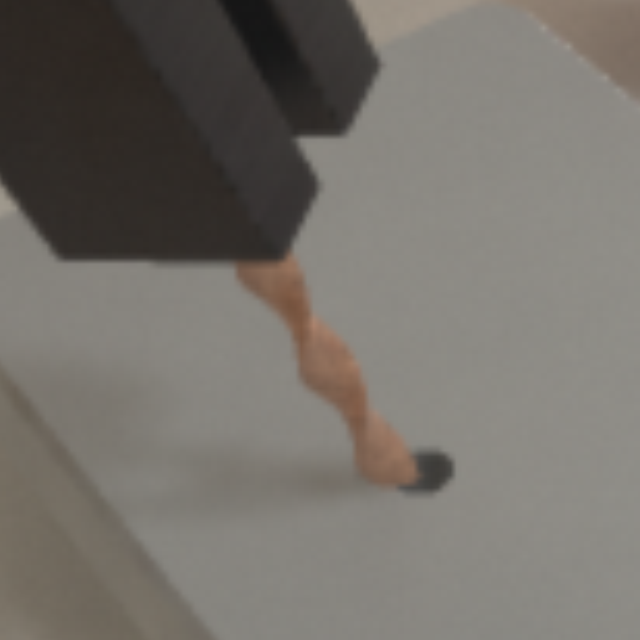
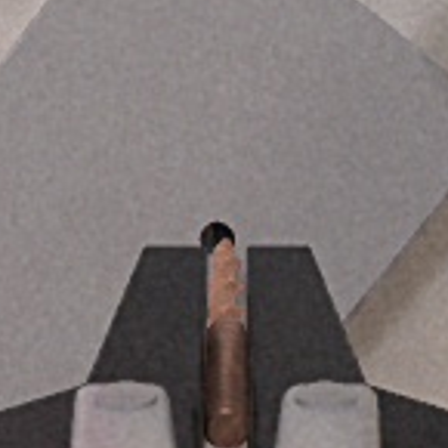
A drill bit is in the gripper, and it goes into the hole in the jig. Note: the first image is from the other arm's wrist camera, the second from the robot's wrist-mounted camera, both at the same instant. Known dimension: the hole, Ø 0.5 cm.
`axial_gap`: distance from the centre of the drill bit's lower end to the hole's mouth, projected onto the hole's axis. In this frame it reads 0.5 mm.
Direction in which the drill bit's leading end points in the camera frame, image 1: [0.22, 0.61, 0.76]
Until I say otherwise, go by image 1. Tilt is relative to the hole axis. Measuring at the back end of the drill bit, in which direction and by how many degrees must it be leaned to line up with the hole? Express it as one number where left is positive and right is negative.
-12°
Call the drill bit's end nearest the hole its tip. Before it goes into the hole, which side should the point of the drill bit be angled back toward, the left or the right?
It should be angled back toward the left.
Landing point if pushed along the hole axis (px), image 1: (394, 481)
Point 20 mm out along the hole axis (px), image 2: (199, 251)
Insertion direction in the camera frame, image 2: [0.10, -0.02, 0.99]
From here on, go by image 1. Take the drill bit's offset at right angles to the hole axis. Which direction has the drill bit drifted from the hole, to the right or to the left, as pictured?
It has drifted to the left.
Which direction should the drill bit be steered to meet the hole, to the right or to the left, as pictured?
It should be steered to the right.
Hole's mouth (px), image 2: (217, 239)
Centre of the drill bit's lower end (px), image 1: (393, 477)
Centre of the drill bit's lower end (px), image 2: (227, 252)
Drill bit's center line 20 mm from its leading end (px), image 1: (289, 305)
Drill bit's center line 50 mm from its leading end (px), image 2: (226, 383)
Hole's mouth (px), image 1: (423, 472)
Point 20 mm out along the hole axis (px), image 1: (377, 284)
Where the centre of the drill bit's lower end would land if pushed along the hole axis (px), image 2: (227, 252)
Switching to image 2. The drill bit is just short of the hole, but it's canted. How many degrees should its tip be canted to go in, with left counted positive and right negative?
-6°
